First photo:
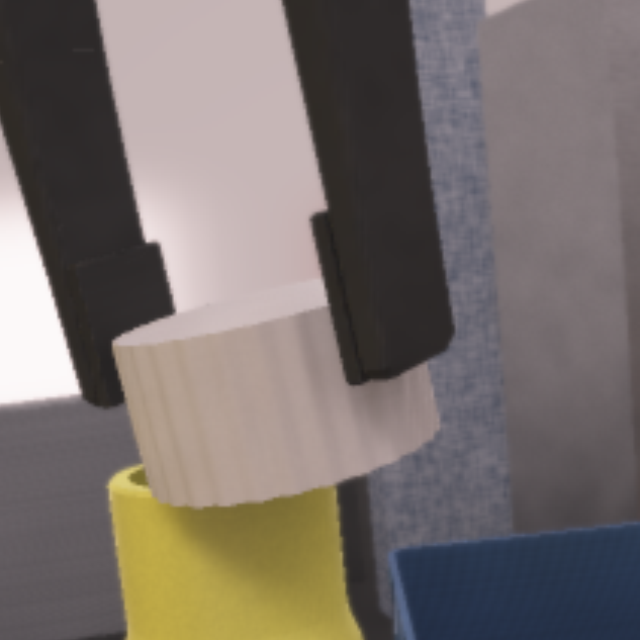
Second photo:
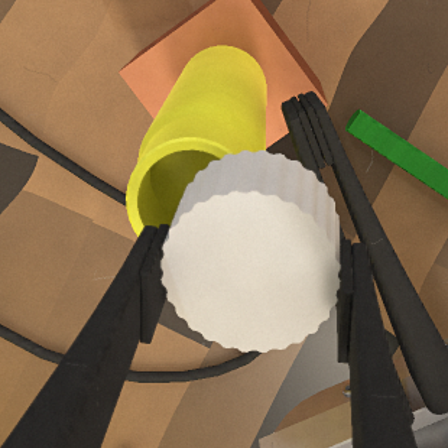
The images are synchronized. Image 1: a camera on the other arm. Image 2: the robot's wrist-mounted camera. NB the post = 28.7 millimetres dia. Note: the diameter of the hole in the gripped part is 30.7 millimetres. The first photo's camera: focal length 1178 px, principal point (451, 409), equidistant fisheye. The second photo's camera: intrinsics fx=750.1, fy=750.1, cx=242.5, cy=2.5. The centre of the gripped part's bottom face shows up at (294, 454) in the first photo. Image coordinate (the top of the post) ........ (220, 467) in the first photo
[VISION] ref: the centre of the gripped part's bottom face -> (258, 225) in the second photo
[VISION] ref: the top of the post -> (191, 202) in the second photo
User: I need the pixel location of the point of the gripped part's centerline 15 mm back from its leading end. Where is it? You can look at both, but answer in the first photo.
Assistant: (264, 329)
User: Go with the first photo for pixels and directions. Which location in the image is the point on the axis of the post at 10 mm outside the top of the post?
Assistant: (211, 389)
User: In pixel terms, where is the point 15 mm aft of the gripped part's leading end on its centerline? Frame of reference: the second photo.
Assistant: (250, 265)
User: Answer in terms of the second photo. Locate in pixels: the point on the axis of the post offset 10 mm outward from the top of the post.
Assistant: (186, 220)
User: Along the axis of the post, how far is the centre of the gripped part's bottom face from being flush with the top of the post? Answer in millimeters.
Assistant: 3 mm
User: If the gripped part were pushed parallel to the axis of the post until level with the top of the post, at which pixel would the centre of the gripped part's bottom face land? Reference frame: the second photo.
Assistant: (258, 220)
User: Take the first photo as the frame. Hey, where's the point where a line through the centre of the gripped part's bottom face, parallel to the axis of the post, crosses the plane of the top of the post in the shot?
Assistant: (296, 477)
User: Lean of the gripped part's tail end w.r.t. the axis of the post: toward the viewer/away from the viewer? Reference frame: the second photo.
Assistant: away
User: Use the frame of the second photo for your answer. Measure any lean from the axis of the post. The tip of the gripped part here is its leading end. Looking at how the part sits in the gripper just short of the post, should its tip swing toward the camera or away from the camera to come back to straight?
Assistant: Its tip should swing 8° away from the camera.
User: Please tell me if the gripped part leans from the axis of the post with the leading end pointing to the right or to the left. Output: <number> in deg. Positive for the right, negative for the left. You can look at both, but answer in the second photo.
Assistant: 3
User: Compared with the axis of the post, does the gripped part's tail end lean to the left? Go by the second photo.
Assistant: yes
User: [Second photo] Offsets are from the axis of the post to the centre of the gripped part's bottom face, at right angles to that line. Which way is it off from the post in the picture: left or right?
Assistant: Right
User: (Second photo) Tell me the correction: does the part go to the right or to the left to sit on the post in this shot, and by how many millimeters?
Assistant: To the left, 15 millimeters
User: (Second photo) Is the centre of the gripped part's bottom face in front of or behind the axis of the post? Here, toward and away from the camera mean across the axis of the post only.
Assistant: behind
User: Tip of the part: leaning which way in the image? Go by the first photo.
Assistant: Right
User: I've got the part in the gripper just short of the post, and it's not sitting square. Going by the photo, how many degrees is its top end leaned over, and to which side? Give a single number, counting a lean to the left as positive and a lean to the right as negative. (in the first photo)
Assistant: 8°
